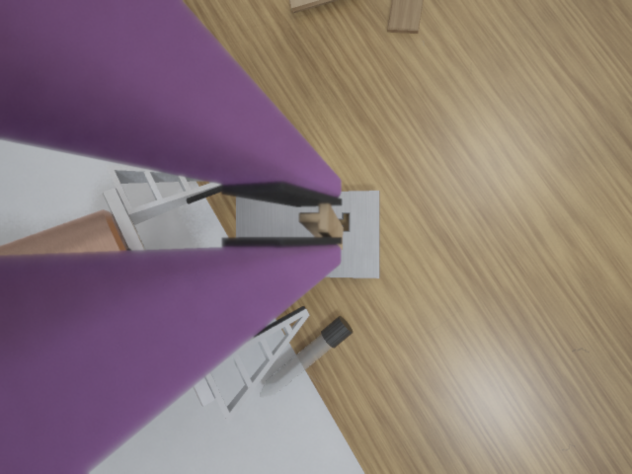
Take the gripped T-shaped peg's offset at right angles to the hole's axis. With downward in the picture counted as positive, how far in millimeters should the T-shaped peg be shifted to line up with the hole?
-9.4 mm

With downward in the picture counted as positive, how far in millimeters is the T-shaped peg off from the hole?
+9.4 mm

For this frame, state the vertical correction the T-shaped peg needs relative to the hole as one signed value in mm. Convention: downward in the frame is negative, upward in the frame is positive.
+9.4 mm

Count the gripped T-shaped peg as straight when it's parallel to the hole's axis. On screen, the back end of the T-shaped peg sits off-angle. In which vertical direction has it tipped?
Up

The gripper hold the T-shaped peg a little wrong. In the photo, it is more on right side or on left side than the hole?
Right side

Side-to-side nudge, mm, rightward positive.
-2.1 mm

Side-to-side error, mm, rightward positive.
2.1 mm
